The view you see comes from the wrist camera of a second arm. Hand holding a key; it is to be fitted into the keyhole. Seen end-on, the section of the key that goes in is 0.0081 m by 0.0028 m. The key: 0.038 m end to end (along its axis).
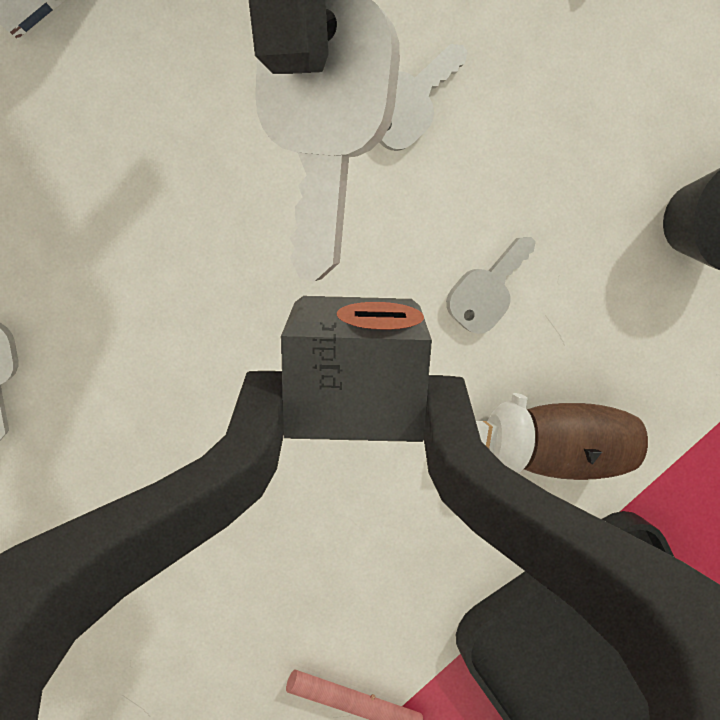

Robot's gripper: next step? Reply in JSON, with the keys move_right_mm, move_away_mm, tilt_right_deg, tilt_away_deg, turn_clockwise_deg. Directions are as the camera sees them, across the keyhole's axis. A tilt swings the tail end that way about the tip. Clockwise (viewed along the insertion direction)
{"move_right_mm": 11.1, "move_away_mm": 0.6, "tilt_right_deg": -4, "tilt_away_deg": -5, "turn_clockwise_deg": -21}
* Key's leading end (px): (310, 279)
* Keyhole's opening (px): (380, 314)
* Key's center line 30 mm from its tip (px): (326, 63)
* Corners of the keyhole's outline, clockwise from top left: (354, 311), (405, 312), (406, 318), (354, 316)
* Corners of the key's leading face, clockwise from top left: (299, 279), (307, 277), (321, 279), (314, 281)
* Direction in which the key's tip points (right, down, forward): [-0.10, 0.95, 0.31]
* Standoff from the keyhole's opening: 5.7 mm
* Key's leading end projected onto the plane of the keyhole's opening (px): (311, 314)
